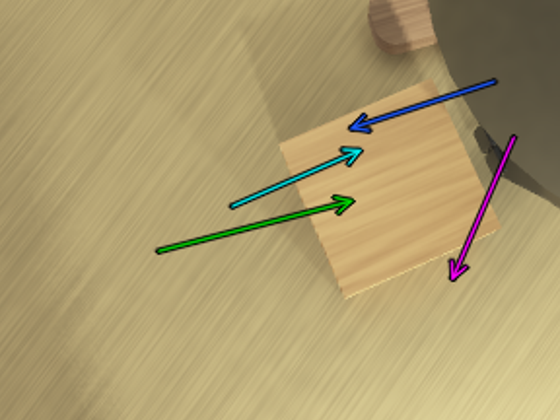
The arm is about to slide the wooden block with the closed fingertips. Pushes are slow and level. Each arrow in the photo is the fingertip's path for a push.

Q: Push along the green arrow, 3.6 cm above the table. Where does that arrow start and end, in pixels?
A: From (158, 251) to (351, 201)

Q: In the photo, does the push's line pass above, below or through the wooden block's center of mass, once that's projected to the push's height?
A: Through it

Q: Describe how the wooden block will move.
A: It slides along with almost no turn.
